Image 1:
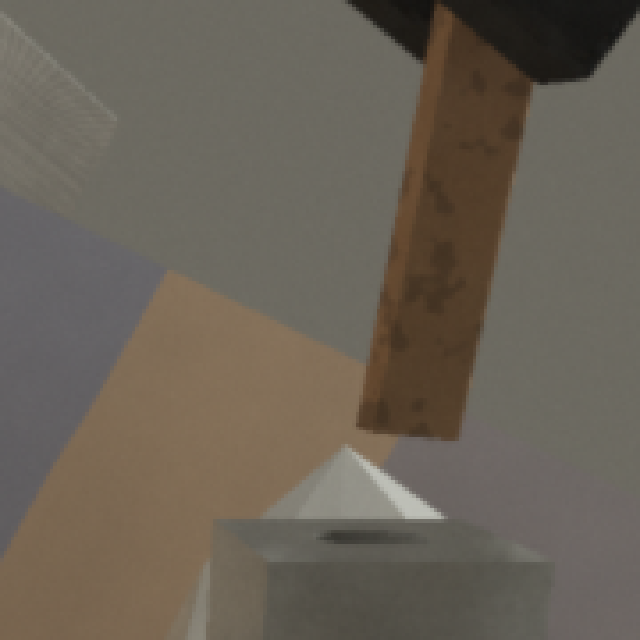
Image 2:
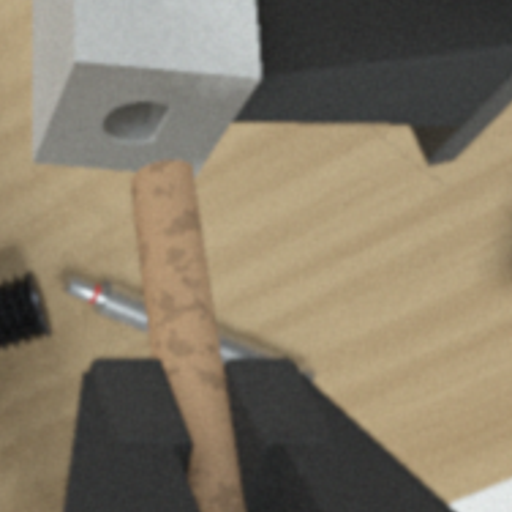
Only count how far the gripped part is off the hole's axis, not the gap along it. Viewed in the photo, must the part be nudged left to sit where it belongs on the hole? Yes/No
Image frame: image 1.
Yes

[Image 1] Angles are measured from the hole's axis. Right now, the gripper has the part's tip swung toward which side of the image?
Left

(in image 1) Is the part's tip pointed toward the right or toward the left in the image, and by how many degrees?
Toward the left, 6°

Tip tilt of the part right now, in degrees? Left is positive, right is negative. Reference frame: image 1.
+6°

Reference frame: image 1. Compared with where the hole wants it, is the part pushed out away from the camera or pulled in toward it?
Pulled in
